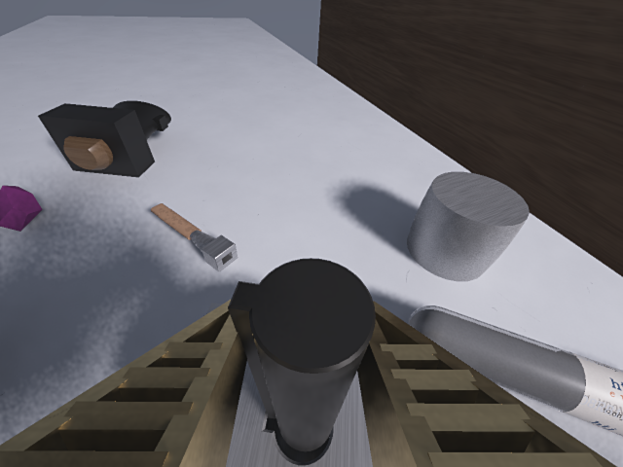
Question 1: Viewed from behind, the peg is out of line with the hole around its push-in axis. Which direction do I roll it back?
Counterclockwise

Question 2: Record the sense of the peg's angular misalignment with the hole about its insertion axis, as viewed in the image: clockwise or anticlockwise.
clockwise

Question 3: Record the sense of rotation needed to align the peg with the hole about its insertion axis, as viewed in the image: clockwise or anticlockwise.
anticlockwise

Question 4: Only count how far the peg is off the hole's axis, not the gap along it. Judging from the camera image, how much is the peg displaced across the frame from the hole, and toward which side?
0.7 mm toward the right

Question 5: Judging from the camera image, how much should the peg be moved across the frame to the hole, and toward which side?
0.7 mm toward the left

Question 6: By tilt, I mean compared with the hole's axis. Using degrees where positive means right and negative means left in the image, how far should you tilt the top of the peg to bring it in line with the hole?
2°

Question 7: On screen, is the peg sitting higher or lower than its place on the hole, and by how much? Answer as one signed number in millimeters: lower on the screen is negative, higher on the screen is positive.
+1.7 mm

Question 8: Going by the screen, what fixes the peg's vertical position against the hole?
Bring it lower

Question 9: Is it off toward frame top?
Yes
